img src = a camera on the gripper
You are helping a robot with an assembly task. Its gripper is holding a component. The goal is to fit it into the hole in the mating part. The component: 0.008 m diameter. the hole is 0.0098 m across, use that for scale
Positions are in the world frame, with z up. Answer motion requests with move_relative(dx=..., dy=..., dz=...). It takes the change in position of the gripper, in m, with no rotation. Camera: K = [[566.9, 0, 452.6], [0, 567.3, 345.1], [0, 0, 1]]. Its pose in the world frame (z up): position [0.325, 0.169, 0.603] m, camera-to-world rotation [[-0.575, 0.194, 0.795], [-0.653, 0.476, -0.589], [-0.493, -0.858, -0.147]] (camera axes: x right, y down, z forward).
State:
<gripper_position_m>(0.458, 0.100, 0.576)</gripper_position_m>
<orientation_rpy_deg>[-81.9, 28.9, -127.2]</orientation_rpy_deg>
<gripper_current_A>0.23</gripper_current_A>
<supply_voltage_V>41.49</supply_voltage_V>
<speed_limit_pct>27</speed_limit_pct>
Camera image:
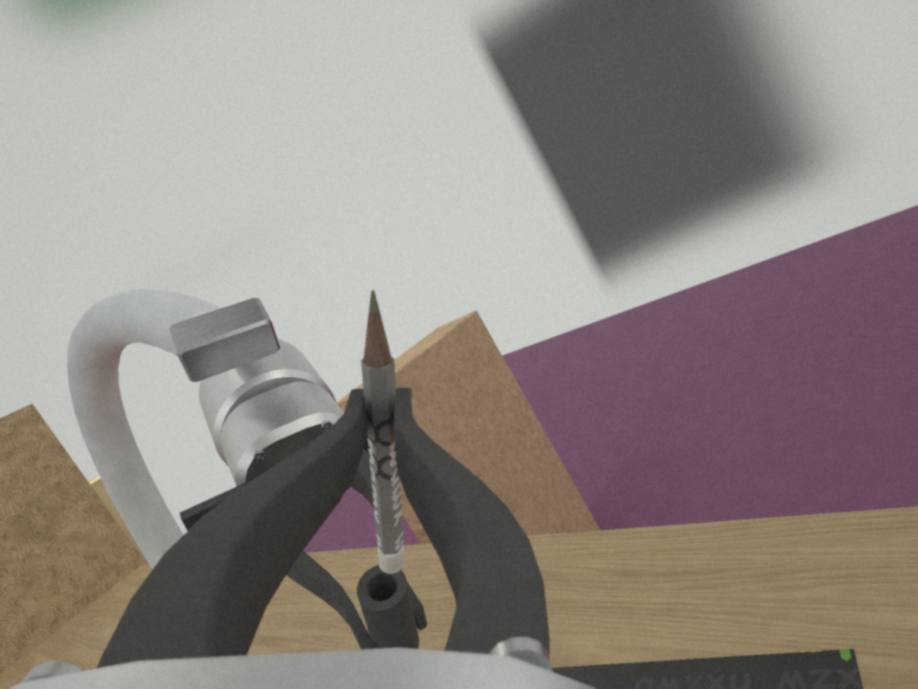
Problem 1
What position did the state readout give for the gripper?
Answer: (0.458, 0.100, 0.576)
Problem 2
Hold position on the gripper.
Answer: move_relative(dx=0.000, dy=0.000, dz=0.000)
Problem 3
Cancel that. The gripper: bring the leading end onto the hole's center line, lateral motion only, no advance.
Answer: move_relative(dx=0.003, dy=0.003, dz=0.002)
